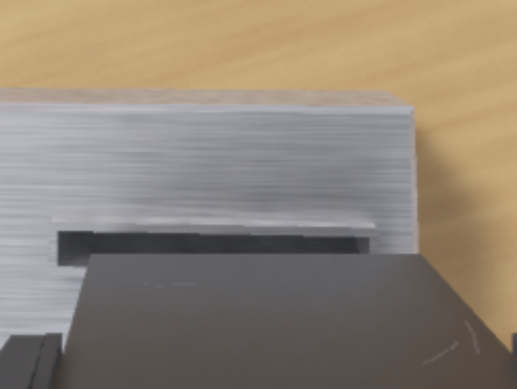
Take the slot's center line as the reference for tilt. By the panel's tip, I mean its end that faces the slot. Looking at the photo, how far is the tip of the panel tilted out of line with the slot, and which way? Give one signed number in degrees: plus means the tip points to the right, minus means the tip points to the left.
-4°
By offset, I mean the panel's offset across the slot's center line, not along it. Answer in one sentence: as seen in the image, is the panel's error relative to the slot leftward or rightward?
Its error is rightward.
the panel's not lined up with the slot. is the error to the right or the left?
to the right
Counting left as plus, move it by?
8.1 mm
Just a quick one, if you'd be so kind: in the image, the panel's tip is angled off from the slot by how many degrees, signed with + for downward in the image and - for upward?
-2°
